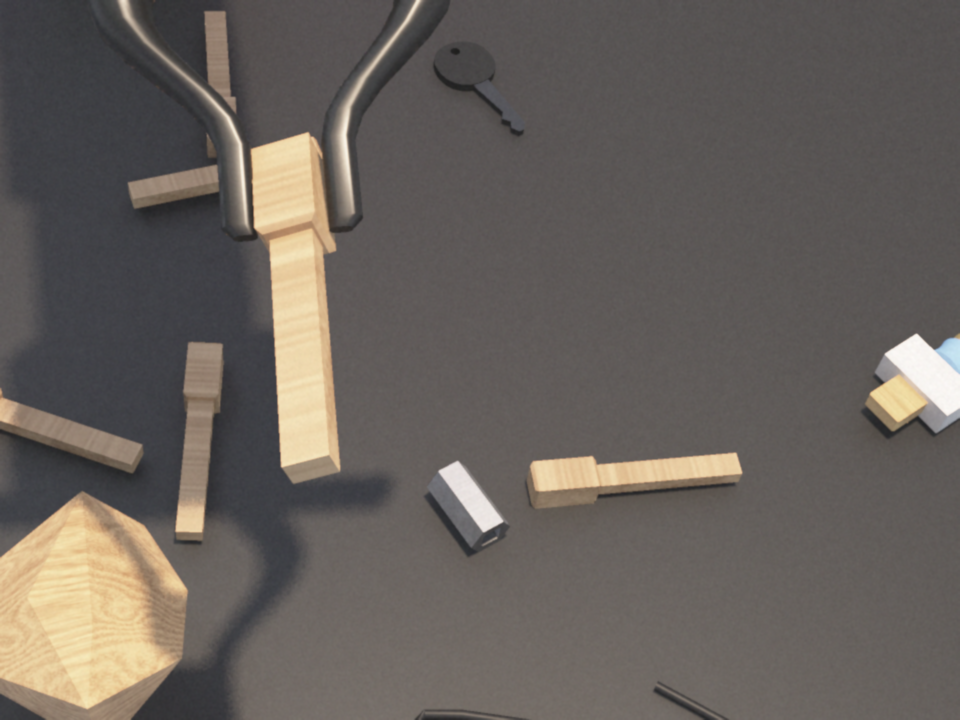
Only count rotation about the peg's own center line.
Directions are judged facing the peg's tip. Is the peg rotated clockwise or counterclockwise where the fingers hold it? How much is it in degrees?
Counterclockwise, 15°

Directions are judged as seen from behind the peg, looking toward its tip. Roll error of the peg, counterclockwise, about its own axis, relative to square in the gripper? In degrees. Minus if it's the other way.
-15
